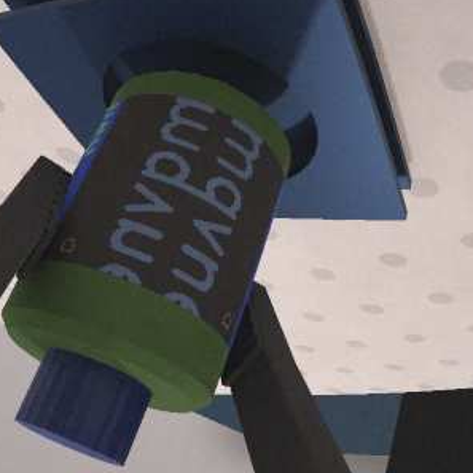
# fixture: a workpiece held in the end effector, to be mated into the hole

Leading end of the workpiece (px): [202, 130]
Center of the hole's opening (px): [206, 121]
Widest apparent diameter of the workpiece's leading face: 163 px
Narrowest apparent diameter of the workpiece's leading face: 95 px
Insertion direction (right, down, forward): [0.31, -0.77, 0.56]
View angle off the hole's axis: 55°
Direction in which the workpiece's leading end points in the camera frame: [0.34, -0.75, 0.56]
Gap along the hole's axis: 1.9 mm
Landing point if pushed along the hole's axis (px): [205, 122]
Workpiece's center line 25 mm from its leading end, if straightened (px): [159, 245]
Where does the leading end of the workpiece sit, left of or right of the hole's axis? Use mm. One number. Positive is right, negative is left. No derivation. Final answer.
-0.1
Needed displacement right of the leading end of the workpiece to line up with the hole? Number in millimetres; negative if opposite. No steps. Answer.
+0.1
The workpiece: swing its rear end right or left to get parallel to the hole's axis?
Right
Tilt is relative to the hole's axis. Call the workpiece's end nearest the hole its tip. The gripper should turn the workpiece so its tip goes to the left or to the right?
So the tip goes to the left.
